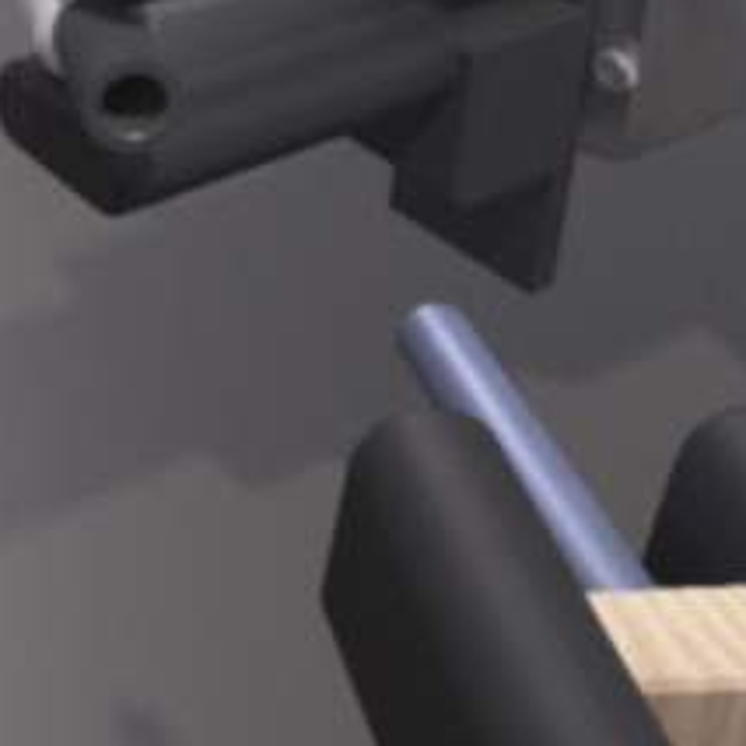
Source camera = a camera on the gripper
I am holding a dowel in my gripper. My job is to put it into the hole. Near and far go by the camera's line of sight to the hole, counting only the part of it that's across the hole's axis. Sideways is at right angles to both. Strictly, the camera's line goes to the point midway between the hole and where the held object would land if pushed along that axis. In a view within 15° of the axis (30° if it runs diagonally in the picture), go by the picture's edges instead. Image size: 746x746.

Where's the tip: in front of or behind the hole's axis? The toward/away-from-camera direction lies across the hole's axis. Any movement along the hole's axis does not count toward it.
behind
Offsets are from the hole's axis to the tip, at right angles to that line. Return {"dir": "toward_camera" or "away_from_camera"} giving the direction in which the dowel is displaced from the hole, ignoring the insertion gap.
{"dir": "away_from_camera"}
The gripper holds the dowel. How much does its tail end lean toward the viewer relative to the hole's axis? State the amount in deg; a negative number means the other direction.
-3.6
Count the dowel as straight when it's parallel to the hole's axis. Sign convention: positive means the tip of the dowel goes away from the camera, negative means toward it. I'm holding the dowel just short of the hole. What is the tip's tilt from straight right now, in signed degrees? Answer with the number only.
-3.6
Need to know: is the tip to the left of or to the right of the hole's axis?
right
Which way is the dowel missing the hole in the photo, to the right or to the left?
It's missing it to the right.
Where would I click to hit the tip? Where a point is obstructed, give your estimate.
(429, 332)
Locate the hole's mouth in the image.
(134, 105)
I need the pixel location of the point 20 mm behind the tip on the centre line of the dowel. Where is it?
(561, 529)
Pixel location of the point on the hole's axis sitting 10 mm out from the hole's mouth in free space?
(163, 164)
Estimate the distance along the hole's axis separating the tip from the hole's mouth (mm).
19 mm
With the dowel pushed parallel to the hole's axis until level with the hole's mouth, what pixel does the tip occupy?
(343, 204)
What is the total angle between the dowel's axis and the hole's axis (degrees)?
3.6 degrees
